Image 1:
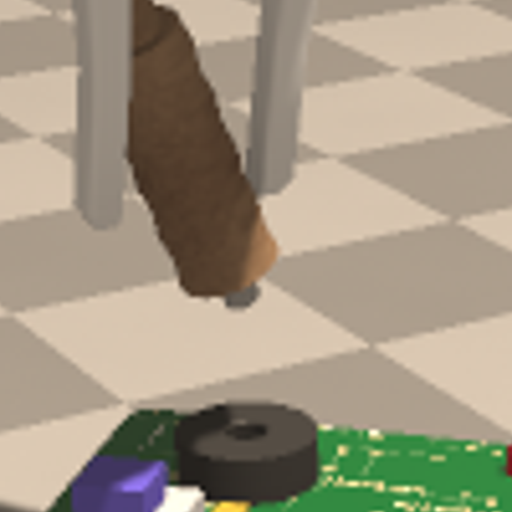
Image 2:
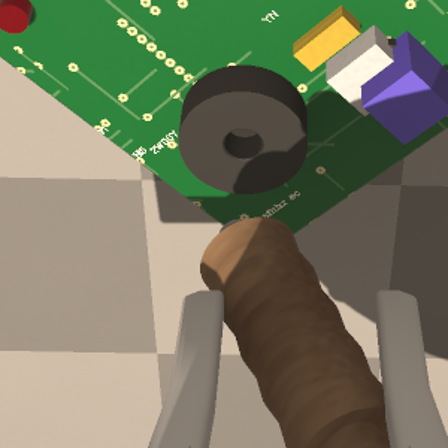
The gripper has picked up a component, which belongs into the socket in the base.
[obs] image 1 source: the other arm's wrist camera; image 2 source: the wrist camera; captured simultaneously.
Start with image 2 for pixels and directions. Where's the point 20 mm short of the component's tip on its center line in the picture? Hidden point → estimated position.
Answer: (294, 342)
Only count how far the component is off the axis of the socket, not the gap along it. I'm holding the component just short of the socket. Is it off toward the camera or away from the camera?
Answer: It's off away from the camera.
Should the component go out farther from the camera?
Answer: No
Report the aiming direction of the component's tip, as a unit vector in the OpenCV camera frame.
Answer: [-0.37, -0.65, 0.66]
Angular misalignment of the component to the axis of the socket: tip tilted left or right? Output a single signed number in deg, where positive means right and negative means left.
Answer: -22
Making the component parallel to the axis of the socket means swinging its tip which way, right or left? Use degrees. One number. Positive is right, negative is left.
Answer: 22
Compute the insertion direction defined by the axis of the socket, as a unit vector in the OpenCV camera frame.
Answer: [0.00, -0.71, 0.70]
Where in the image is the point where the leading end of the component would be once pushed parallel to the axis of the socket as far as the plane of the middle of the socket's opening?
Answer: (239, 150)
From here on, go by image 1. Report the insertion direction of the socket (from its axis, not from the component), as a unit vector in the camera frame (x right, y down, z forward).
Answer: [0.02, 0.89, 0.46]
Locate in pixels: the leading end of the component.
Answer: (243, 299)
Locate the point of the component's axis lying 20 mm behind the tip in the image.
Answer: (182, 157)
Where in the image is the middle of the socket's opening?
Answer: (246, 430)
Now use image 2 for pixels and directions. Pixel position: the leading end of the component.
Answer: (234, 232)
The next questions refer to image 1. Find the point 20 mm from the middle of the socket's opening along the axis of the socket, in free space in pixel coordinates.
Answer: (242, 271)
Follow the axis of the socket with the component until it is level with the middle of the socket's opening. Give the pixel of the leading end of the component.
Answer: (246, 426)
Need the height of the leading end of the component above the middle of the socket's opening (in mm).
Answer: 16.2
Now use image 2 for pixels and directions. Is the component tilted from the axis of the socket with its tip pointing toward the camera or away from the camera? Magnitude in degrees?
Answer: 3° away
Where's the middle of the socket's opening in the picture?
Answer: (243, 144)
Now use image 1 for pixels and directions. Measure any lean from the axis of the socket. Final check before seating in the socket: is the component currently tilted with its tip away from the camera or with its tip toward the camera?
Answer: It is tilted with its tip 12° away from the camera.
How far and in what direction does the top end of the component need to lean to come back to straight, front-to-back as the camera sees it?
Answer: 12° away from the camera
